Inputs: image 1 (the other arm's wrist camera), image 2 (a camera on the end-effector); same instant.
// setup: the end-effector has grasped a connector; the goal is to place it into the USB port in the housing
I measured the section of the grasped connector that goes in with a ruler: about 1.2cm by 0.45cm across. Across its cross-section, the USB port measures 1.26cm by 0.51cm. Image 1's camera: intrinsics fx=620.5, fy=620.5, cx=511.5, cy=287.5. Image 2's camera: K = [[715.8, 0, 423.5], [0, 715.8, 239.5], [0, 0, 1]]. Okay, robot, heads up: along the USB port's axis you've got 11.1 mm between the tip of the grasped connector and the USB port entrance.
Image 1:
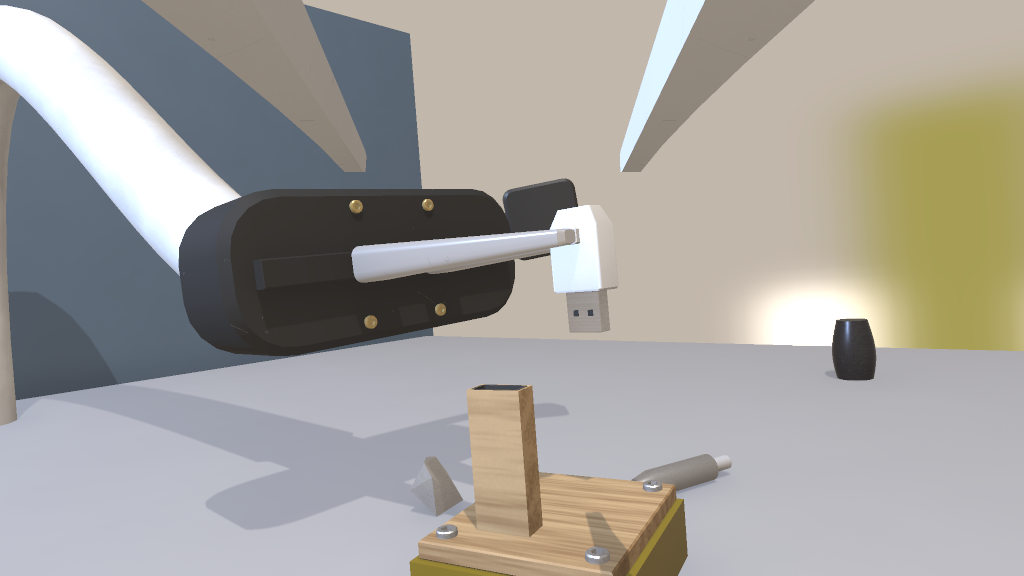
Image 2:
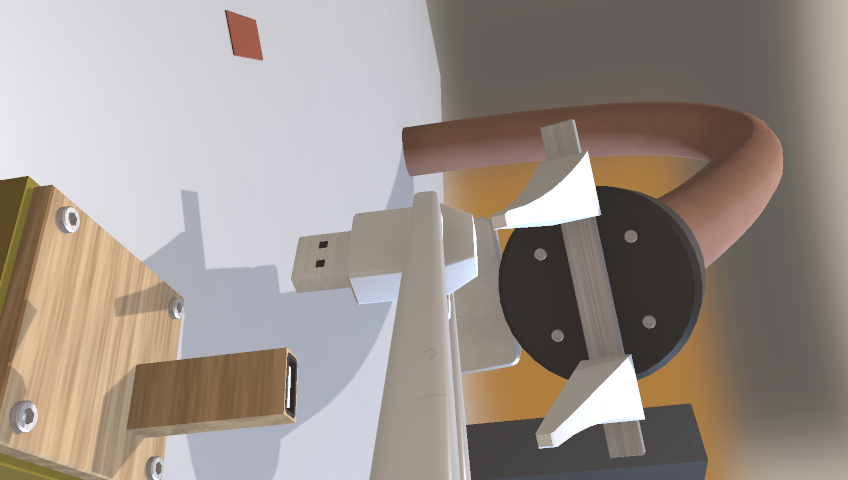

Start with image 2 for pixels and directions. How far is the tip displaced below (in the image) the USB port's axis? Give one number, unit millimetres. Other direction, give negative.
-25.7
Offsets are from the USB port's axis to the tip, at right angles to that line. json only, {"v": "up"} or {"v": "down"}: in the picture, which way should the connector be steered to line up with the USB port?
{"v": "down"}
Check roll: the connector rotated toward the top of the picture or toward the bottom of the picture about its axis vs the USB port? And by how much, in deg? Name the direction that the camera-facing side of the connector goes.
Up, 16°
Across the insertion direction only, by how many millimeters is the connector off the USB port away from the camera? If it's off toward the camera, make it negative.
-20.8 mm
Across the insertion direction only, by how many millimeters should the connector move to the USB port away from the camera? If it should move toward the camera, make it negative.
+20.8 mm
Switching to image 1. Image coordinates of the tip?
(589, 331)
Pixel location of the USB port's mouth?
(499, 387)
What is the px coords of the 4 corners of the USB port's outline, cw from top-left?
(473, 389), (483, 385), (524, 386), (515, 390)
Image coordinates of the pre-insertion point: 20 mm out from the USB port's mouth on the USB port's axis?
(493, 312)
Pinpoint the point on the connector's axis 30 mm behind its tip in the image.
(580, 229)
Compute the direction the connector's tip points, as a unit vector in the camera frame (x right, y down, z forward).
[0.09, 1.00, 0.02]
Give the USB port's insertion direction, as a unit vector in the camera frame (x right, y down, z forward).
[0.07, 1.00, 0.02]
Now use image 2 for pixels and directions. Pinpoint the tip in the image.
(297, 264)
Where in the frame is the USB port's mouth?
(291, 385)
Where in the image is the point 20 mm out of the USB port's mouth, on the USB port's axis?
(375, 376)
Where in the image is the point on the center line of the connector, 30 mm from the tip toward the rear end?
(442, 248)
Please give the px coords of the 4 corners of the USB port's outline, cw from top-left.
(288, 355), (295, 362), (293, 415), (286, 409)
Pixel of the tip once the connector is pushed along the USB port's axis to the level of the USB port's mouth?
(246, 271)
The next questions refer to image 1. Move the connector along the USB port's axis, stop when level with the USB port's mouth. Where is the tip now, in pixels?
(592, 369)
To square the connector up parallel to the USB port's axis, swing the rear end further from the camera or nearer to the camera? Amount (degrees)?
0°
